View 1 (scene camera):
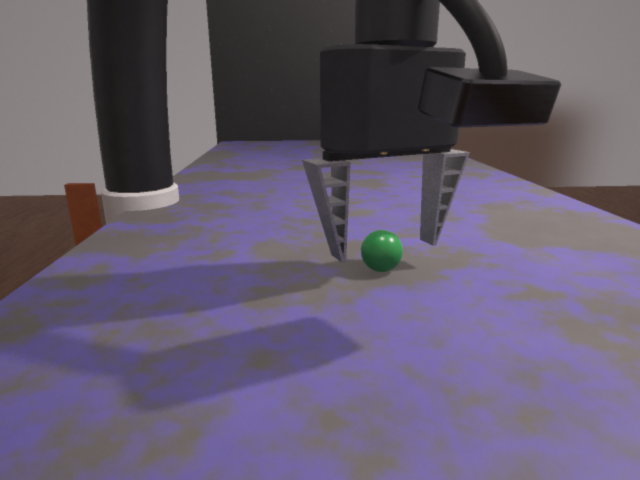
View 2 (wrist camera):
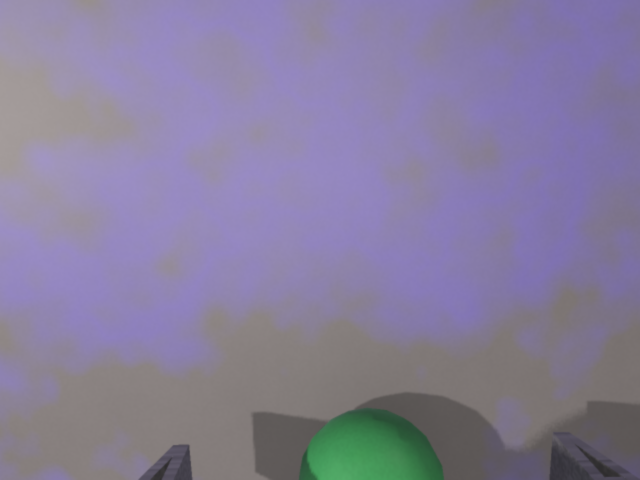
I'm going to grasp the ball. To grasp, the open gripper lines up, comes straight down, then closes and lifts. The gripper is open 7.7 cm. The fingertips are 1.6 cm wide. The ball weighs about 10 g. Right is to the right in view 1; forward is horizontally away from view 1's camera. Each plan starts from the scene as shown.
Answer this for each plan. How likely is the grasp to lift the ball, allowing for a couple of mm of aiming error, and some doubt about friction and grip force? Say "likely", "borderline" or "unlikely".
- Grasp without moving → likely
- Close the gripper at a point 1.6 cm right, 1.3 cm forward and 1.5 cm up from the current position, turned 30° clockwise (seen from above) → unlikely
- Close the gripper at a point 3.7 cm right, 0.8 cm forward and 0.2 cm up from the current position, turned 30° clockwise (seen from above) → unlikely
